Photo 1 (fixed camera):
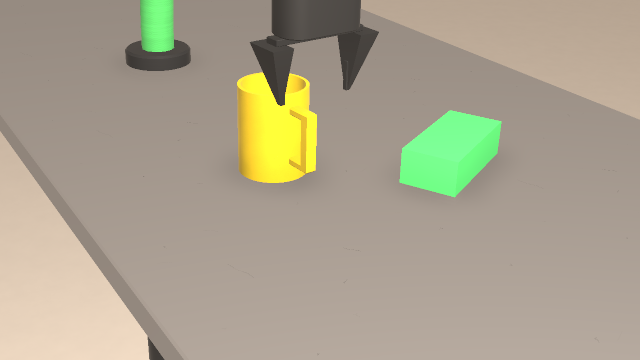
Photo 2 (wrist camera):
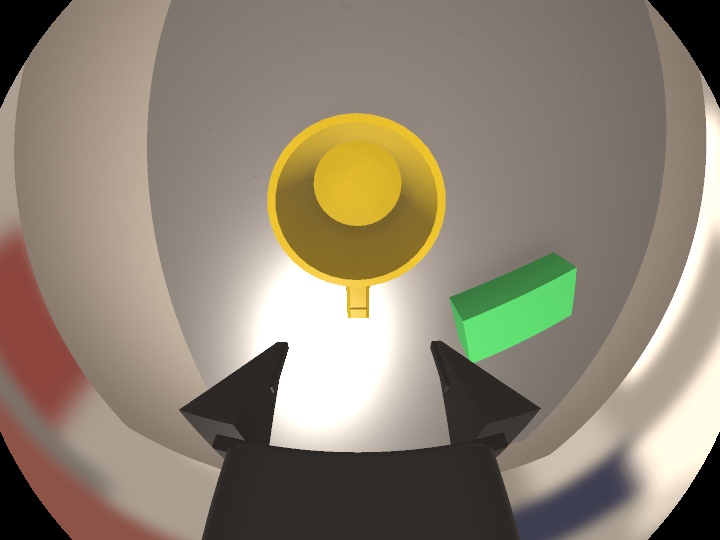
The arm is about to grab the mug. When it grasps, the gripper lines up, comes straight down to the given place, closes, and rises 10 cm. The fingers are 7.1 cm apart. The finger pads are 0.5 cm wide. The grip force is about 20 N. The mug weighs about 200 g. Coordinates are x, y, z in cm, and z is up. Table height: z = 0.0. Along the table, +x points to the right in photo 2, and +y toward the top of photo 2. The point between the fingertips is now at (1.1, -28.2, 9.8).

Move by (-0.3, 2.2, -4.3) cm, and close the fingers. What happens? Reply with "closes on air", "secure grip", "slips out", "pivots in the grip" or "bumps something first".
secure grip
